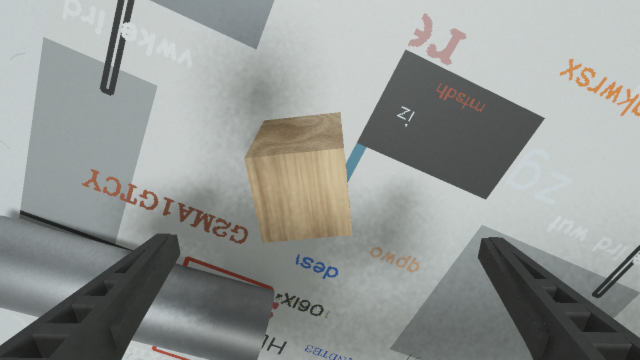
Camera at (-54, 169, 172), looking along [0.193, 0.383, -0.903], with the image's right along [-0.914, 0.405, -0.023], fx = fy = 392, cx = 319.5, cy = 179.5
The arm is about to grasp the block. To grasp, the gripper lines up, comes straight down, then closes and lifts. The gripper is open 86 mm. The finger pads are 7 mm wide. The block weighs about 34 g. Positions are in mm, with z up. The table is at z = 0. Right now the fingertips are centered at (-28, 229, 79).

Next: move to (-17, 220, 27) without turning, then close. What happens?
It's held firmly, and lifts cleanly.

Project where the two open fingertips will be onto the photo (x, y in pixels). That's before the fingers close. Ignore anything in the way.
(190, 163) and (403, 164)
